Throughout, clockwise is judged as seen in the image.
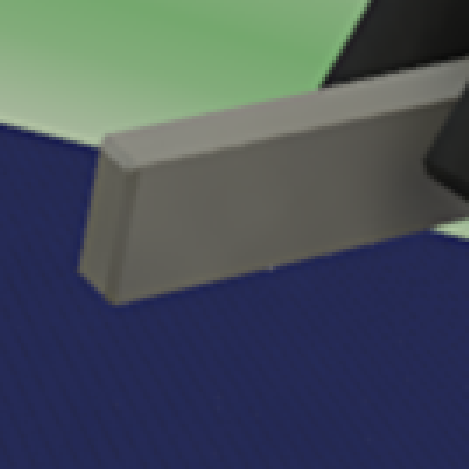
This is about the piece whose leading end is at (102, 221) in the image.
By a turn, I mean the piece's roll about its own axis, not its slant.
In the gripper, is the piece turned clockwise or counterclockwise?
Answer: Clockwise
